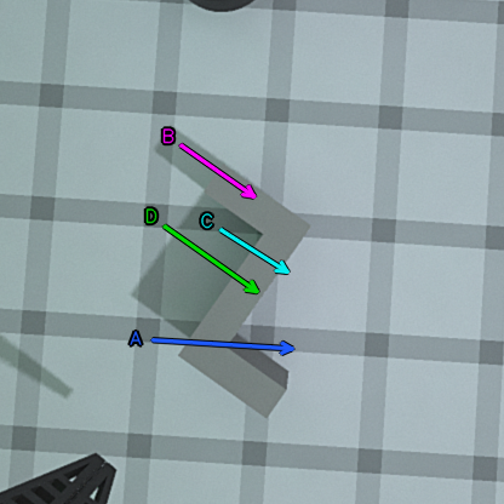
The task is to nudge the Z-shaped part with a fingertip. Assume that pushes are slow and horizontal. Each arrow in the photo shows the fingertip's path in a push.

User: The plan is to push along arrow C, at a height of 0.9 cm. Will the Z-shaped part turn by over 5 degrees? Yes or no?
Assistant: Yes
